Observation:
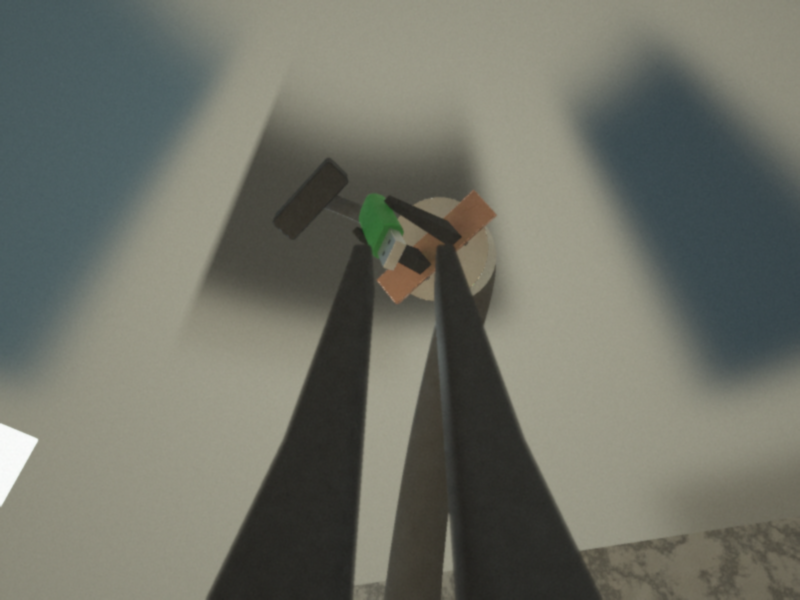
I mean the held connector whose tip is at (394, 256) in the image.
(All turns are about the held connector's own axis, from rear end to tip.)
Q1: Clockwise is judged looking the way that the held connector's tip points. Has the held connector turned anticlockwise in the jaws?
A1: No

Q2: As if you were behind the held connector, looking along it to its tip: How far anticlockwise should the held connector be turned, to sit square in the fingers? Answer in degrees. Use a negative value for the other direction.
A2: +22

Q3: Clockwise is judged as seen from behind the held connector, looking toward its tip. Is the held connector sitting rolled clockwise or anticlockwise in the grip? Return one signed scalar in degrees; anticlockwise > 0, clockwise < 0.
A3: -22

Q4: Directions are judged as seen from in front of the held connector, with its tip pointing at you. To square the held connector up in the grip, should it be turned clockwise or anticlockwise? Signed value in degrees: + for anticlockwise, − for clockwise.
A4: -22
